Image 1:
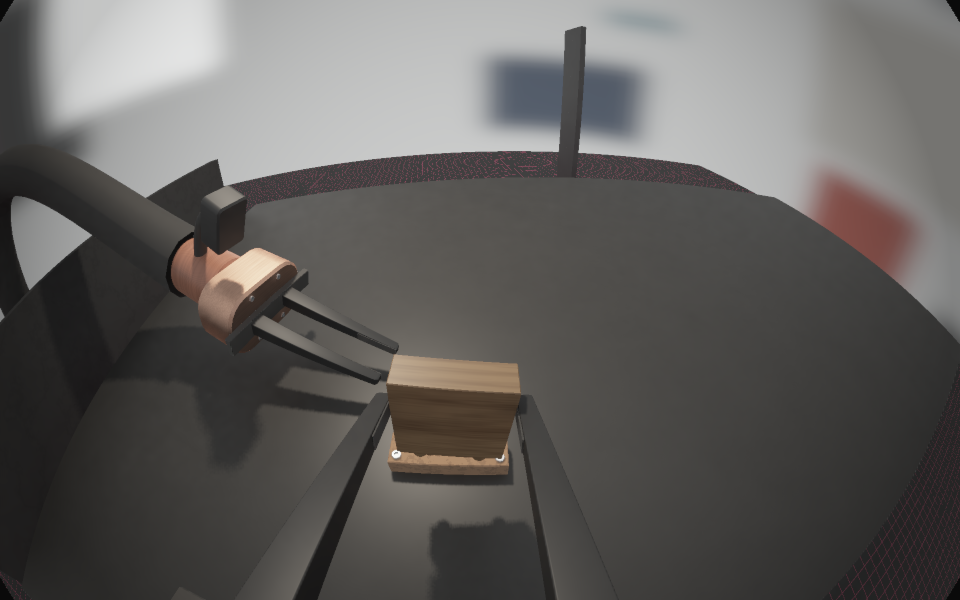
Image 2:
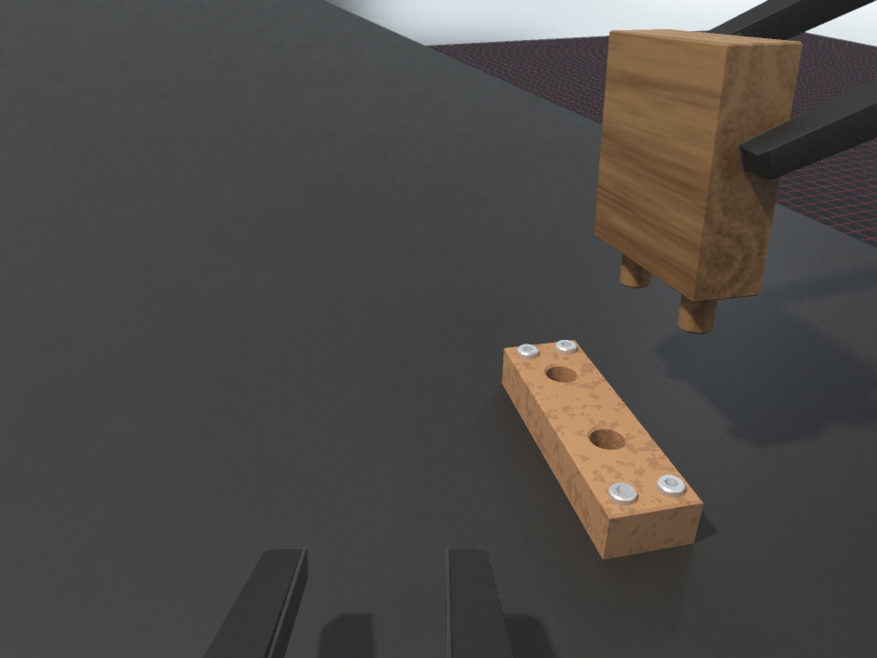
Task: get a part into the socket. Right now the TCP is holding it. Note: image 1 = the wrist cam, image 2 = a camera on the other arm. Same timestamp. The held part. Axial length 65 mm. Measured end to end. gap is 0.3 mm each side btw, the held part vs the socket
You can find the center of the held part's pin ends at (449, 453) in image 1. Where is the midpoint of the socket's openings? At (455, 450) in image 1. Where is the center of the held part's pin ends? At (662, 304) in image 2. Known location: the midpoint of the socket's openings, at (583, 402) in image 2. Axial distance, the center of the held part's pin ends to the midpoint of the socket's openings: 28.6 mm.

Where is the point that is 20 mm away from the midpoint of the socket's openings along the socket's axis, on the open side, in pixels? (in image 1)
(453, 433)

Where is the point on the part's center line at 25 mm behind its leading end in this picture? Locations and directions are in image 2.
(674, 209)

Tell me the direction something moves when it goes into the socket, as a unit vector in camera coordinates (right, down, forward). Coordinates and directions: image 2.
[-0.02, 0.87, 0.49]

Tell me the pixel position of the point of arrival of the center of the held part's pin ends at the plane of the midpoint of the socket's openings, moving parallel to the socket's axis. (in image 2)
(646, 396)

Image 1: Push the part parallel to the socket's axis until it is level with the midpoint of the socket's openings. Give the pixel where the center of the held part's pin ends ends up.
(452, 475)

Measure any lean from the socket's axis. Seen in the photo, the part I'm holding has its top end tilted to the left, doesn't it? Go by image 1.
No

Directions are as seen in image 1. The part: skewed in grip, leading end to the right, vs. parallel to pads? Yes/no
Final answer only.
no

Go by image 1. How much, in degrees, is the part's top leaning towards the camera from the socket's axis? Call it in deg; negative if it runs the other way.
+1

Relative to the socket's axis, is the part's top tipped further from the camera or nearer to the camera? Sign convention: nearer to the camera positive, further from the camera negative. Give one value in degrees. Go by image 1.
+1

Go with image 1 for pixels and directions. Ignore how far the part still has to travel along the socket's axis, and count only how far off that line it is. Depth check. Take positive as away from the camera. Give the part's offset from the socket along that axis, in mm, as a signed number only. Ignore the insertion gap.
-18

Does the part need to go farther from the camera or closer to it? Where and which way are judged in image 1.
Farther from the camera, by 18 mm.

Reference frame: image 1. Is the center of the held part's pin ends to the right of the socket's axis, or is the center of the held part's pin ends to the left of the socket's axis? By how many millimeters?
left, 4 mm

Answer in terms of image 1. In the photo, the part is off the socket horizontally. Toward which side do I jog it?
The right side
